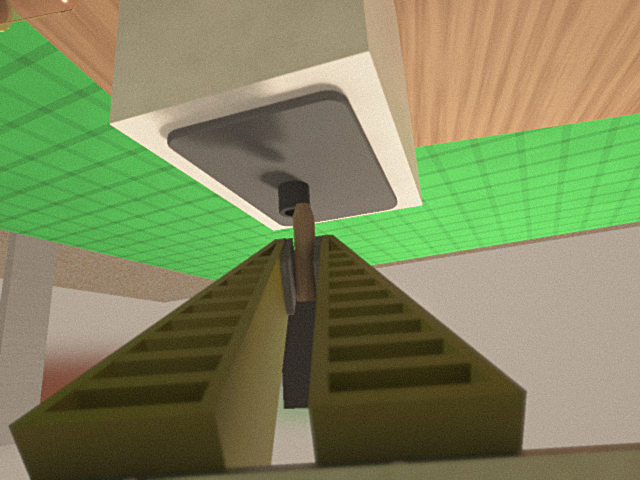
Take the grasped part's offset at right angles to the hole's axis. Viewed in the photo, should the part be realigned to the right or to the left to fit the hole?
Left

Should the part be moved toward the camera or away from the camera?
away from the camera

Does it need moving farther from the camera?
Yes.

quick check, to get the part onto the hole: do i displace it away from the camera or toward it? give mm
away from the camera, 12.7 mm

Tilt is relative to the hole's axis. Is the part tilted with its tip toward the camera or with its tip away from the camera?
It's tilted 9.5° with its tip toward the camera.

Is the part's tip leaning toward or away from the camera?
It's leaning toward the camera.

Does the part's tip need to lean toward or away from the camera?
It needs to lean away from the camera.
